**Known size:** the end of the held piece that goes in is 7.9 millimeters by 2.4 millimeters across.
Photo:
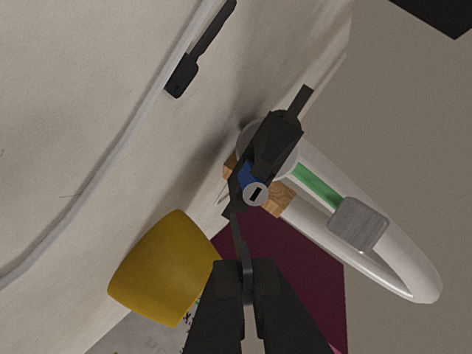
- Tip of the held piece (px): (232, 217)
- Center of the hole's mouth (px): (255, 194)
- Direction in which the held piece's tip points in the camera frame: [-0.11, -0.39, 0.92]
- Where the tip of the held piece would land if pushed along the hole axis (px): (230, 207)
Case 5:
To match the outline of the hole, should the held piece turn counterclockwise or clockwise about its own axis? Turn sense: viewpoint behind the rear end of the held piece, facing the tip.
Clockwise
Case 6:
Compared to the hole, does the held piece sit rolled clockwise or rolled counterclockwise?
Counterclockwise
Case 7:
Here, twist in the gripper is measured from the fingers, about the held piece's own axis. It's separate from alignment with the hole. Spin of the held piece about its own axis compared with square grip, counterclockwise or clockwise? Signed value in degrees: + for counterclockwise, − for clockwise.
0
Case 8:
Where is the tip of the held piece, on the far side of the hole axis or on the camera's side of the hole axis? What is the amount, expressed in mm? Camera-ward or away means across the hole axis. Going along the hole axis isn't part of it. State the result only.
3 mm to the far side
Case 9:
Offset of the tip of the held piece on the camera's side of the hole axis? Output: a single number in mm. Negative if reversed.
-3
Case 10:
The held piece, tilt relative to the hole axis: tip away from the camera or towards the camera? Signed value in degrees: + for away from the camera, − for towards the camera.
0
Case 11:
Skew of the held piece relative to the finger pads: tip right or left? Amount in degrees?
3 degrees left
